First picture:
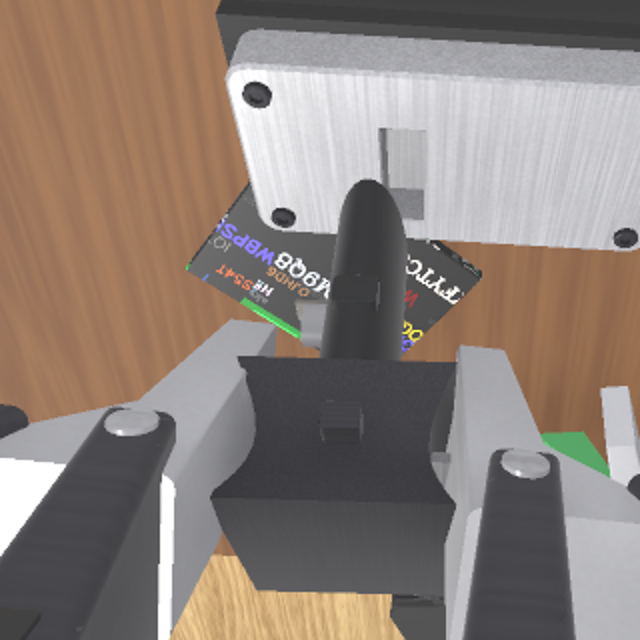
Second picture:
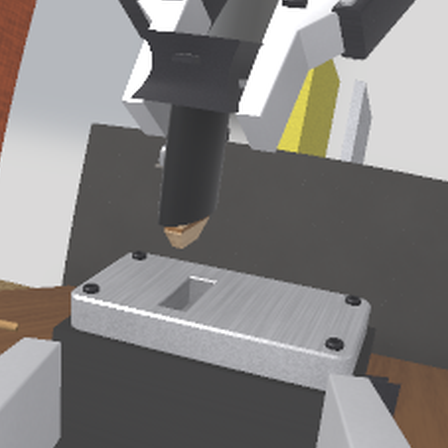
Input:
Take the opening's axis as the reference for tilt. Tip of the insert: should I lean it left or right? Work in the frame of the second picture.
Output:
Right.

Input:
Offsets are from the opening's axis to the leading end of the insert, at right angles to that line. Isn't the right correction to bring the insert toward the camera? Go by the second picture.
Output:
Yes

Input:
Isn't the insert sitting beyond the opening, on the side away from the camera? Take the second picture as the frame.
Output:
Yes

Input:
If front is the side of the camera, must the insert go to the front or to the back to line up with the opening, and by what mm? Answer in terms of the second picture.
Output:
To the front, 4.9 mm.

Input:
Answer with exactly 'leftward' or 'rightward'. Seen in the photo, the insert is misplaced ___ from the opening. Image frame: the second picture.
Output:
leftward

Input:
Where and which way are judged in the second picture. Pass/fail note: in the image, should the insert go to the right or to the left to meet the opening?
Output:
To the right

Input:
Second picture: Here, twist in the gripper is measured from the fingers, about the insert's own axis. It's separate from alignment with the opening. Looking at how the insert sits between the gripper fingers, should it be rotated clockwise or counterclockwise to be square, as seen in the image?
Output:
Clockwise

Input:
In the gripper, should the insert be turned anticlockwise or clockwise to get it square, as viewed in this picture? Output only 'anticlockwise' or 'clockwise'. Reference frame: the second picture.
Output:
clockwise
